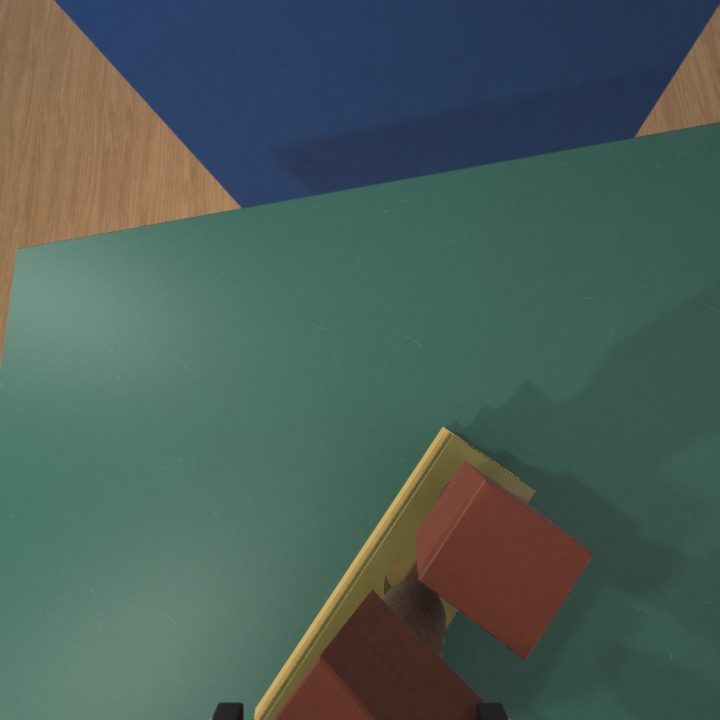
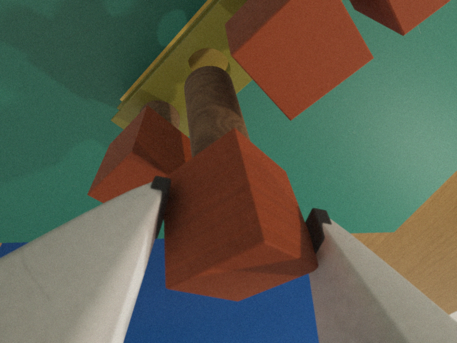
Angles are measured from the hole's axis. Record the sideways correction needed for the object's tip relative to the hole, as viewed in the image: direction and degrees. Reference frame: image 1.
Left, 8.0°

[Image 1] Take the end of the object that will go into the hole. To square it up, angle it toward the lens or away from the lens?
Toward the lens

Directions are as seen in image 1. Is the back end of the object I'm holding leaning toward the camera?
Yes.
